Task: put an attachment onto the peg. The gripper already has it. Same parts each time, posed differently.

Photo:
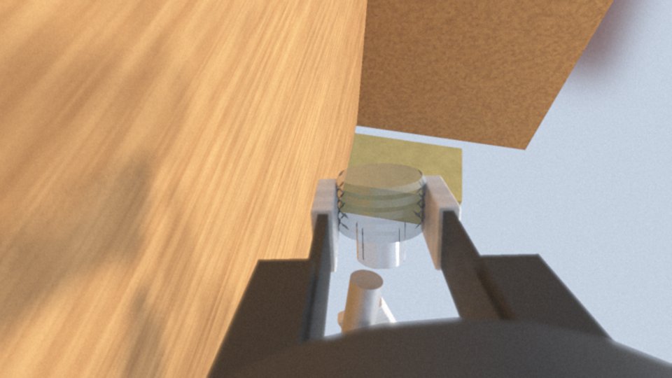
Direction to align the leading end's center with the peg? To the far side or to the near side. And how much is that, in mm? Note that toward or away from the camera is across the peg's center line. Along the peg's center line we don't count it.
far side, 2 mm

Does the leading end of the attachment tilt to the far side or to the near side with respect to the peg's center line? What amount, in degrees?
near side, 2°

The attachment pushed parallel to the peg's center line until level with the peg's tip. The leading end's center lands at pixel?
(375, 284)

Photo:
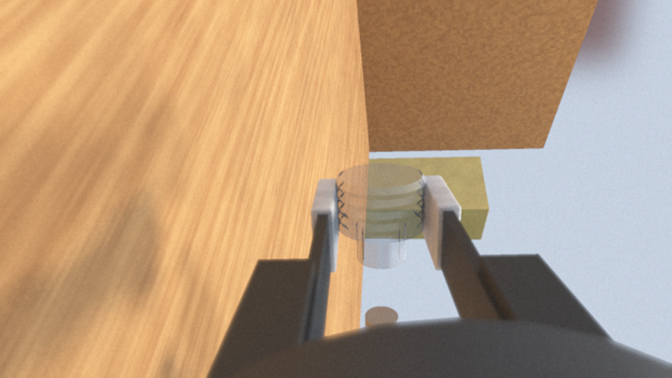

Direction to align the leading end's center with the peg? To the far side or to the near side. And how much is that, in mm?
0 mm

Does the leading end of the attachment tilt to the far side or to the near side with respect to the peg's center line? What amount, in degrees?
0°

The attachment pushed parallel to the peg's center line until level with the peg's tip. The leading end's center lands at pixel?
(381, 316)

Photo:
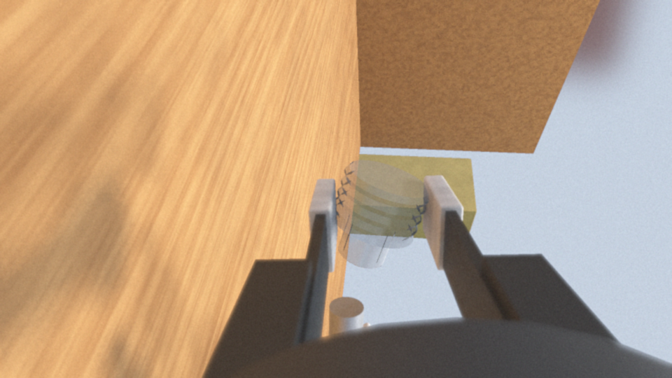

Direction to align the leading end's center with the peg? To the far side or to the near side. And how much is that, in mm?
near side, 7 mm

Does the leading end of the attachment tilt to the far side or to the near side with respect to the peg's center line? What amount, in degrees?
far side, 2°

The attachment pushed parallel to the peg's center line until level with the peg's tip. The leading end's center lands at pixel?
(358, 297)
